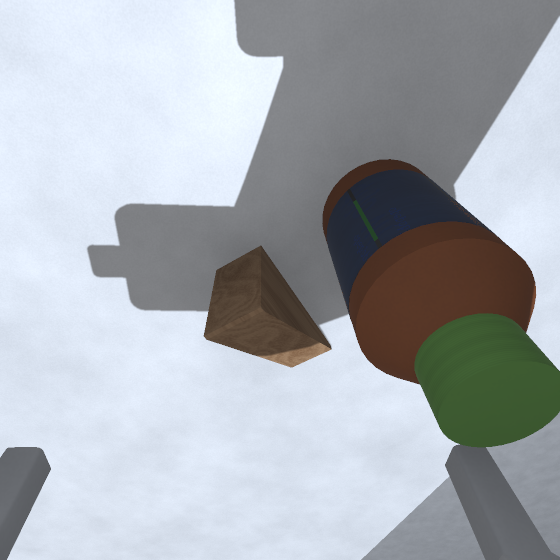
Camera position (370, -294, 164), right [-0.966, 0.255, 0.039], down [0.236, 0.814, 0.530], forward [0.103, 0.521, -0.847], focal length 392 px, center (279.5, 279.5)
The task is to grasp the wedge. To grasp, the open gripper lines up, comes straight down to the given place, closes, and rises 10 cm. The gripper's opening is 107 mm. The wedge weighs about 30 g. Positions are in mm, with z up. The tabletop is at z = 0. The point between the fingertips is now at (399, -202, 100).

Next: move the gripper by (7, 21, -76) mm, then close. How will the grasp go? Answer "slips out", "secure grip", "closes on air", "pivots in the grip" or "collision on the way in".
slips out

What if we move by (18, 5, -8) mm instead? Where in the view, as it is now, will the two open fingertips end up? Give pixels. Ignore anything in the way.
(13, 454) and (379, 452)

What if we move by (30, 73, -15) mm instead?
(98, 544) and (364, 539)

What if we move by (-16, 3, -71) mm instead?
(165, 298) and (419, 302)
